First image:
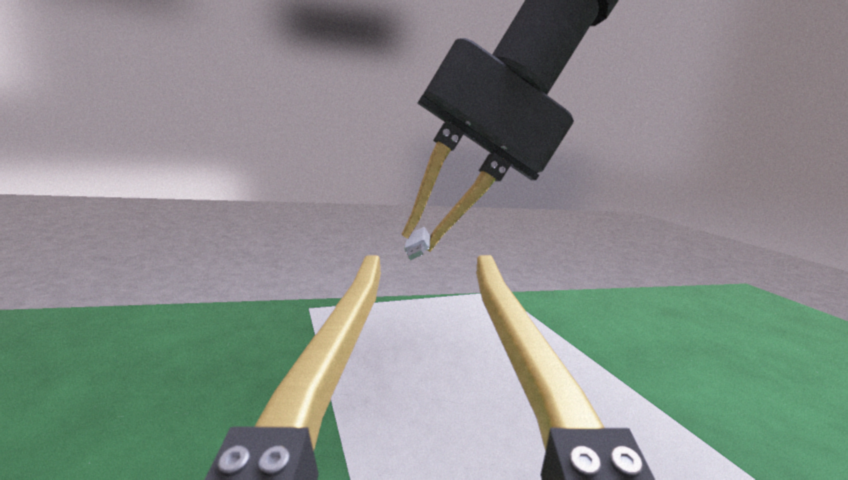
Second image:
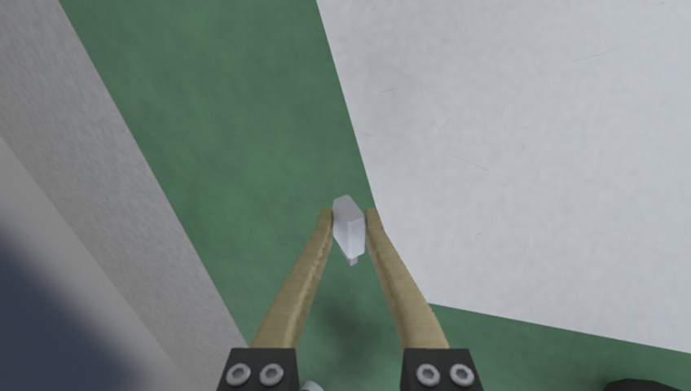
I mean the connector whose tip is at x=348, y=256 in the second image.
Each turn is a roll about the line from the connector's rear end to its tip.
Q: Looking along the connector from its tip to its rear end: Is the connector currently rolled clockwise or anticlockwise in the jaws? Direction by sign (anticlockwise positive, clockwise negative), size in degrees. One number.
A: -29
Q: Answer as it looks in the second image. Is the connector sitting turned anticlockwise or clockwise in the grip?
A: anticlockwise
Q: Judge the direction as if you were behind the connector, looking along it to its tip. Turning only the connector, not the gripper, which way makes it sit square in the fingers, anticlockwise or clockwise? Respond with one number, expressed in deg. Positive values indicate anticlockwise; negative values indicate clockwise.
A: -29
